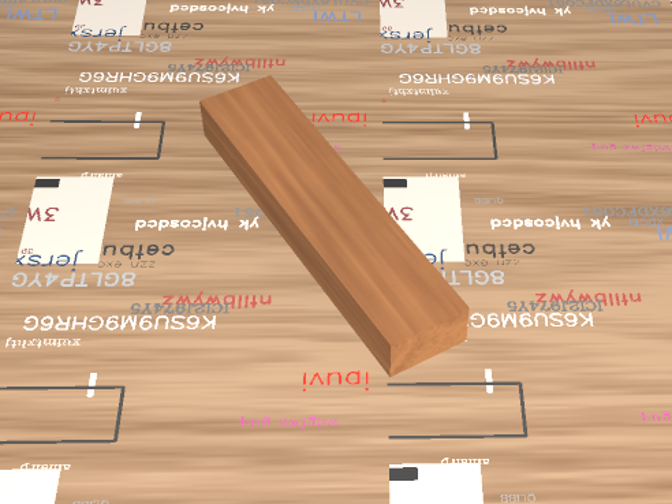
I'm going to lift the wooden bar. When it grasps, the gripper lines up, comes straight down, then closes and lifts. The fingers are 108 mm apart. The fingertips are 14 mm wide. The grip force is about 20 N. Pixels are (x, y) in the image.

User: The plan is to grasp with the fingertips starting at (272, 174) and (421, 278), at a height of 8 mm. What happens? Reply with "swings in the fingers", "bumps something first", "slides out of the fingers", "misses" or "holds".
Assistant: bumps something first
